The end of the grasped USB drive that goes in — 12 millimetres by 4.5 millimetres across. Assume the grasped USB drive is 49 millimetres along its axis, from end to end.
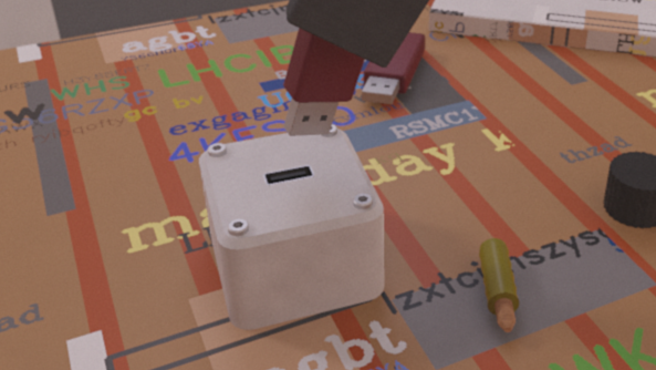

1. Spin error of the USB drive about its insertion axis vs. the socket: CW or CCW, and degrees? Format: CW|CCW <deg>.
CCW 11

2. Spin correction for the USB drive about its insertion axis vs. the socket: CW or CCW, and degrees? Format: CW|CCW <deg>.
CW 11

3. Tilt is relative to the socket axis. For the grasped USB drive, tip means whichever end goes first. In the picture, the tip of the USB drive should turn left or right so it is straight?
right

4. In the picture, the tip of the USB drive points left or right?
left

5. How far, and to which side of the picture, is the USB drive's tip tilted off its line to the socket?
17° to the left

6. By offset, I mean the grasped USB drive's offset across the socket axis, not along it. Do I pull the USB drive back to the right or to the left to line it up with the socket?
left

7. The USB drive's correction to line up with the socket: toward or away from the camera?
Toward
